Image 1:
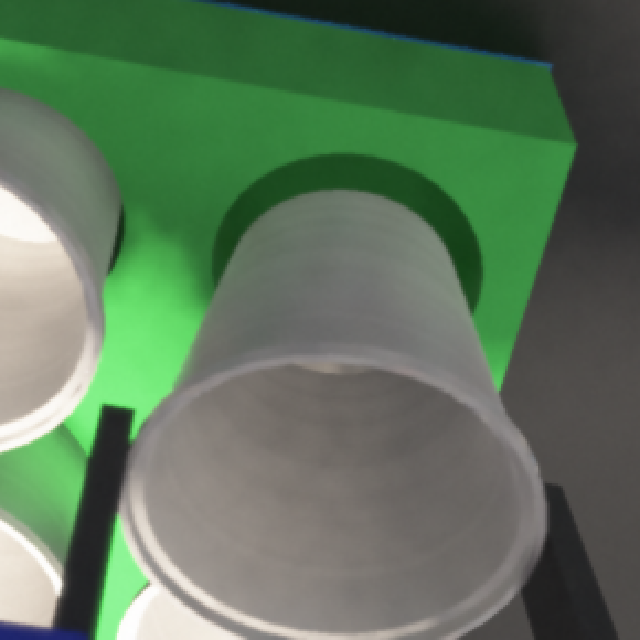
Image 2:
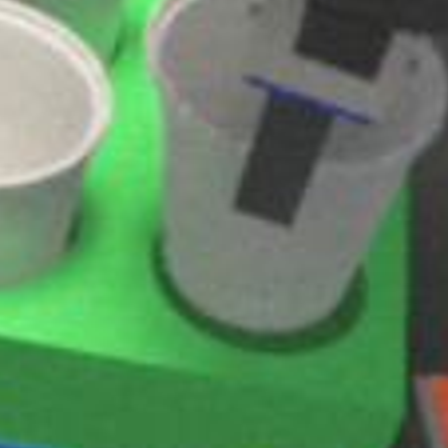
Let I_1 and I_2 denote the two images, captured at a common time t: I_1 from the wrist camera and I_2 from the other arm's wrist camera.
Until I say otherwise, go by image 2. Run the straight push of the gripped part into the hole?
Yes. It's lined up and straight, so guide it straight in.
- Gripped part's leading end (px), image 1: (341, 286)
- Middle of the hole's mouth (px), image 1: (345, 274)
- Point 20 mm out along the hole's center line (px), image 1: (339, 355)
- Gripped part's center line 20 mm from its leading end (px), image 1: (337, 374)
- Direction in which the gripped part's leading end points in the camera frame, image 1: [0.06, -0.45, 0.89]
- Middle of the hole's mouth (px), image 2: (261, 270)
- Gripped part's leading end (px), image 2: (257, 260)
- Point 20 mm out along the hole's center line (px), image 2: (282, 190)
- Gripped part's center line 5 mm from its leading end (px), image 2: (261, 241)
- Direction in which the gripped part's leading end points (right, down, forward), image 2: [-0.21, 0.54, 0.81]
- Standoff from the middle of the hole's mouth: 1.9 mm
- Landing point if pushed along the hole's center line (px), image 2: (255, 267)
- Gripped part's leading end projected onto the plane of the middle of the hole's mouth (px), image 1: (341, 280)
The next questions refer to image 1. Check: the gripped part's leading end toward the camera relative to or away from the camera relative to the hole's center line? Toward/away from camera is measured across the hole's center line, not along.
Away
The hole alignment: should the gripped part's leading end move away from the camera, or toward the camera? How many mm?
1.1 mm toward
